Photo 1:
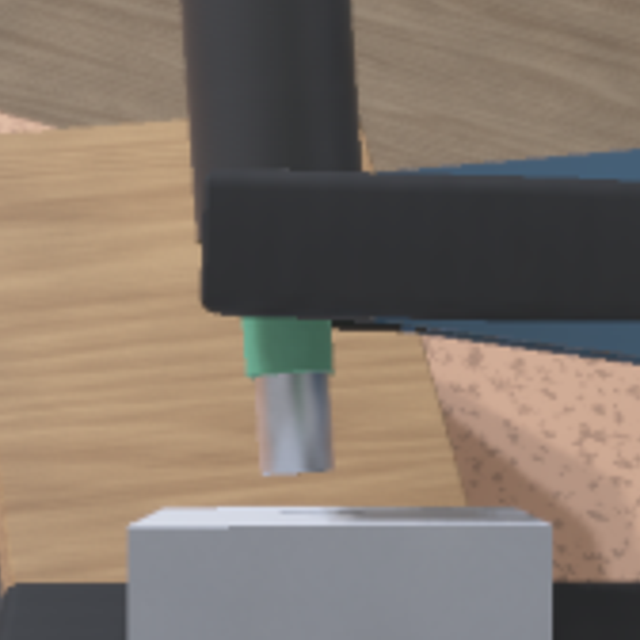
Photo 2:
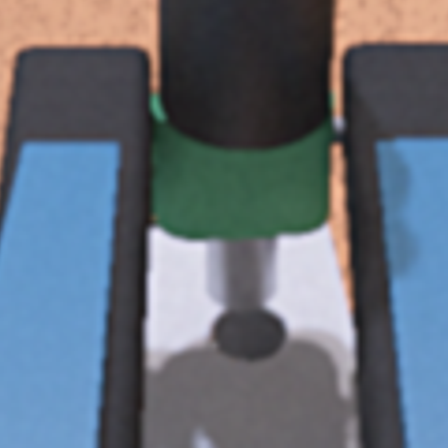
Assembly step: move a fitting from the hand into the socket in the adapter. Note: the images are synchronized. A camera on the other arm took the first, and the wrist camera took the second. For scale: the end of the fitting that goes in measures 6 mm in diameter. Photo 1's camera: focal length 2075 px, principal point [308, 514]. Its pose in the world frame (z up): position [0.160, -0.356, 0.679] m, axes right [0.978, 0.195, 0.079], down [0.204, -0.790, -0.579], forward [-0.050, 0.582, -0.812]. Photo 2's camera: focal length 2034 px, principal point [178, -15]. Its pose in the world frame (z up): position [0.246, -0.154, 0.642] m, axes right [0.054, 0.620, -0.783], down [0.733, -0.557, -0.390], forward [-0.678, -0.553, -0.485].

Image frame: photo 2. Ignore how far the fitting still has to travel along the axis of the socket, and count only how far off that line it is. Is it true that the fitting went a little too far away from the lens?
Yes

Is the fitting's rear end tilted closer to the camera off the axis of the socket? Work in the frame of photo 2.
No
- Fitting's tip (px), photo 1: [298, 473]
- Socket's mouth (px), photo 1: [322, 511]
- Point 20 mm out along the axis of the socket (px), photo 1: [321, 260]
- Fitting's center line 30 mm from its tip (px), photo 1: [272, 97]
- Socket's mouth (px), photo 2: [249, 331]
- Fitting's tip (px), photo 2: [241, 288]
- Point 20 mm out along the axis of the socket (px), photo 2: [249, 145]
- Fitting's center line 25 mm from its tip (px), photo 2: [246, 34]
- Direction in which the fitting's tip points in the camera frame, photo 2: [0.00, 0.85, 0.52]
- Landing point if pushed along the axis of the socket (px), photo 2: [241, 315]
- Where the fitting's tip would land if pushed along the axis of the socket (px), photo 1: [298, 511]
